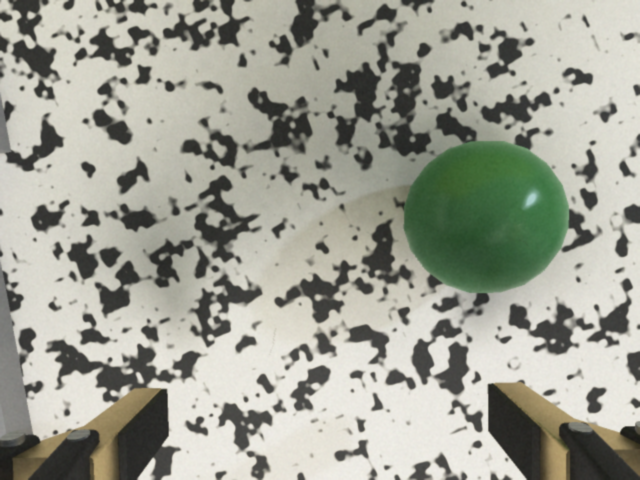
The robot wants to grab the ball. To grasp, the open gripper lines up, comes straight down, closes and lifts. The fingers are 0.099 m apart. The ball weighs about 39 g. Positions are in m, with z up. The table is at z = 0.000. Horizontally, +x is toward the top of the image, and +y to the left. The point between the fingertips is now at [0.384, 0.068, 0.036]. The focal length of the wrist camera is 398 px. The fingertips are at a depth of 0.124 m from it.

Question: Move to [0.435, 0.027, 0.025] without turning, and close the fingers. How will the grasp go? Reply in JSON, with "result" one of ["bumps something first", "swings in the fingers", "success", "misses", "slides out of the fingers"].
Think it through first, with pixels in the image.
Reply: Open fingertips: [302, 247] and [601, 241]
Their height above the table: 0.025 m
Way in: clear.
The fingers overlap it by 0.025 m from their tips.
Width at the pads: 0.049 m
Once gripped, the pads press on it about 5° from head-on.
Weight: about 39 g
Center of mass: [480, 217], 0.009 m horizontally from the middle of where it's gripped
The pads can hold that.
Answer: {"result": "success"}
